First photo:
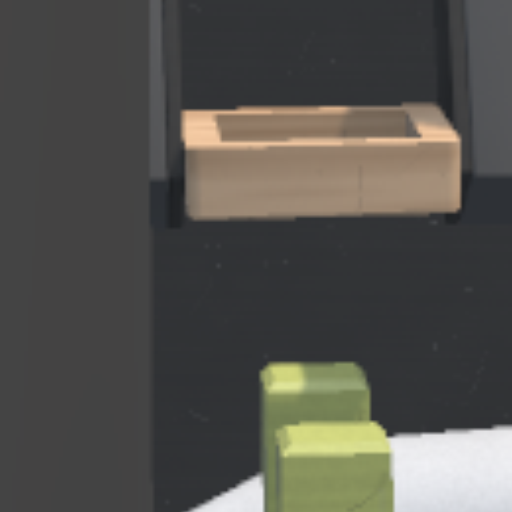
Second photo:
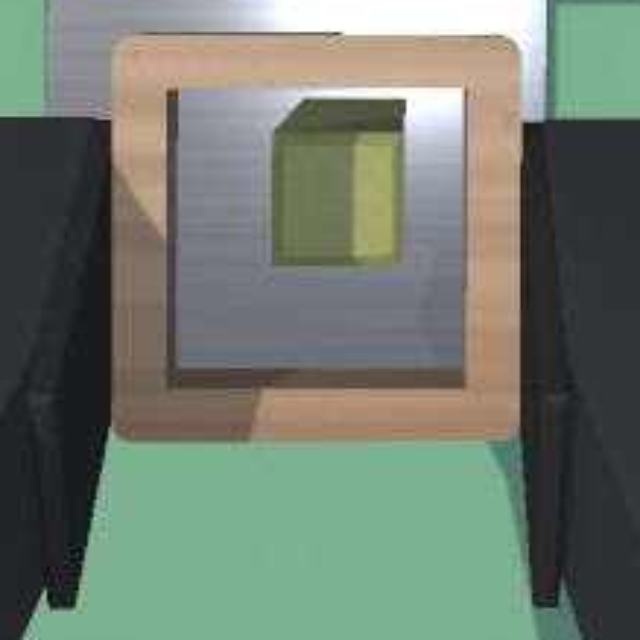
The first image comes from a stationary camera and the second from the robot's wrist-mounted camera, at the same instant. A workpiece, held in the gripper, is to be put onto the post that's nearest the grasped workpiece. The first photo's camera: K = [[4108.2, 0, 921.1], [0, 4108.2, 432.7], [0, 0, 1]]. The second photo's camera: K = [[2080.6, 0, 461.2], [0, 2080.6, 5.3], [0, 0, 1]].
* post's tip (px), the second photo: [338, 200]

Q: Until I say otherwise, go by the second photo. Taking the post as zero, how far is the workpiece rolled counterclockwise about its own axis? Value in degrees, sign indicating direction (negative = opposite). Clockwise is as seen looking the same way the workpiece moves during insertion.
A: 0
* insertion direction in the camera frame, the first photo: [-0.02, 0.98, 0.22]

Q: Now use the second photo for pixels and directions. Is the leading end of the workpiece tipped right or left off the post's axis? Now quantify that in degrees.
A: left, 1°
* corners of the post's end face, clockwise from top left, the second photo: [283, 145], [393, 146], [392, 256], [282, 255]
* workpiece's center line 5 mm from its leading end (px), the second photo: [318, 235]
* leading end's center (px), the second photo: [320, 226]
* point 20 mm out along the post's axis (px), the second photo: [327, 234]
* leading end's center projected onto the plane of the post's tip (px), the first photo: [320, 372]
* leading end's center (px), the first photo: [318, 195]
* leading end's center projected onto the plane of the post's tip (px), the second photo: [330, 199]
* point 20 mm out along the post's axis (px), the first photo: [311, 162]
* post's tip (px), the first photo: [314, 372]
